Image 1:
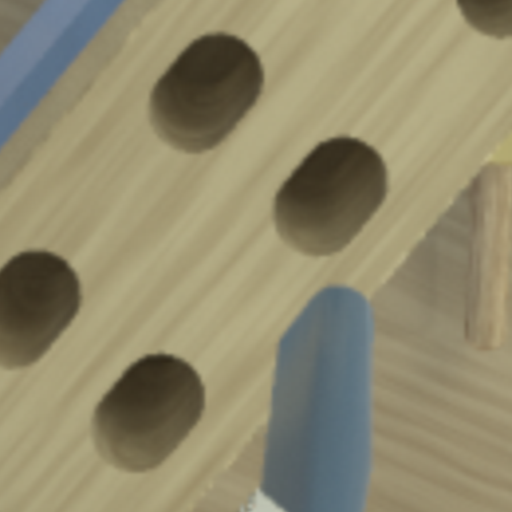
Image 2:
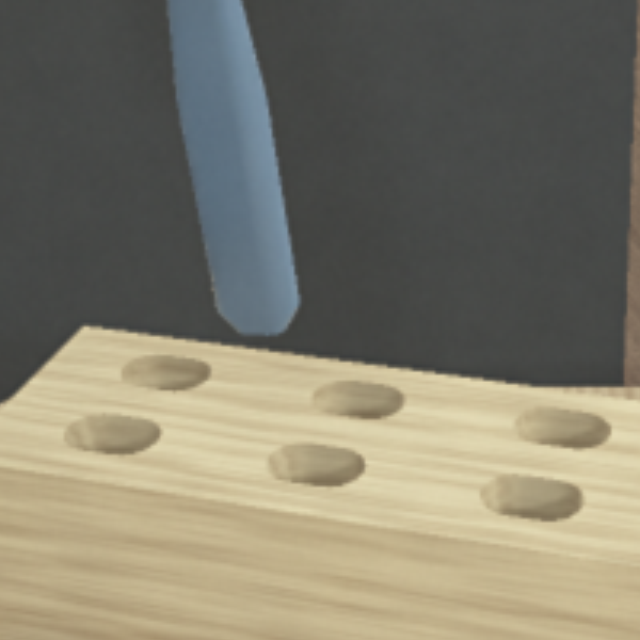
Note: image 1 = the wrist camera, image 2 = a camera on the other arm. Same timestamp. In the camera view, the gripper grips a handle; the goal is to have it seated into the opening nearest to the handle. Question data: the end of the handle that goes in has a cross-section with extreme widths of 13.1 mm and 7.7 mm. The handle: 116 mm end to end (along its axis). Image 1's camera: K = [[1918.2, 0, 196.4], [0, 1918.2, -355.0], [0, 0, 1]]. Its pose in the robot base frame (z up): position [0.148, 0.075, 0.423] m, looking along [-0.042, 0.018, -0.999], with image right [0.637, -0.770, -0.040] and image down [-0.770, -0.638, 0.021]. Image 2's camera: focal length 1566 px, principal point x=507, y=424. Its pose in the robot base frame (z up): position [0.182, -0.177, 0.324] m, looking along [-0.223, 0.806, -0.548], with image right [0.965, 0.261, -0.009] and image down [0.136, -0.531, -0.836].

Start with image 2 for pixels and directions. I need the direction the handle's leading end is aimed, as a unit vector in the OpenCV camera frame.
[0.08, 0.85, 0.52]
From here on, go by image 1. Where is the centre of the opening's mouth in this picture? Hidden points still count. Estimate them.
x=330, y=196
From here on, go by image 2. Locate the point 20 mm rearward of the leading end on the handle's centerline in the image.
x=241, y=209
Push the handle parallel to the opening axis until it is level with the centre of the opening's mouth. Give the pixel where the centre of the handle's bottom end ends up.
x=277, y=469
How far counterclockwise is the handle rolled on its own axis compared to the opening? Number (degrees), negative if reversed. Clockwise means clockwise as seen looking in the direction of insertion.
3
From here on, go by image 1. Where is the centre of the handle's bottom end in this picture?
x=325, y=321
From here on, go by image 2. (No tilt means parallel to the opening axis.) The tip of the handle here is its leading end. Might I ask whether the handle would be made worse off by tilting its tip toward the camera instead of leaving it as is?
Yes
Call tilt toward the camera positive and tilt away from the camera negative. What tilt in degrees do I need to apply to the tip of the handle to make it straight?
-2°
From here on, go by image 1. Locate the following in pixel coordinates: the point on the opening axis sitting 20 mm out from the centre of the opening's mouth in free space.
x=335, y=248
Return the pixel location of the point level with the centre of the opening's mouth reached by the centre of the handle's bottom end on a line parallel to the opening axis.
x=320, y=243
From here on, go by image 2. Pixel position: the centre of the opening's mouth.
x=315, y=464
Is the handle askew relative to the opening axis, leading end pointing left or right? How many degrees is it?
right, 3 deg
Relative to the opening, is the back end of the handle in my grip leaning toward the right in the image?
No
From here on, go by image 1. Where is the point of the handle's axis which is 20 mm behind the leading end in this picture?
x=320, y=401
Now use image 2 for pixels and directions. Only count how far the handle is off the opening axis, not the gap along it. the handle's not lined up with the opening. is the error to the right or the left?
to the left
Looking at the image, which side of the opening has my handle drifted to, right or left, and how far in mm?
Left, 6 mm
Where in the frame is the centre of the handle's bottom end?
x=262, y=327
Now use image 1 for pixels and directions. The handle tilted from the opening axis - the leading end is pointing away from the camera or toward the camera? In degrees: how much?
toward, 3 deg
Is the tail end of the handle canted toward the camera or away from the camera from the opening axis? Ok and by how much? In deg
away, 3 deg
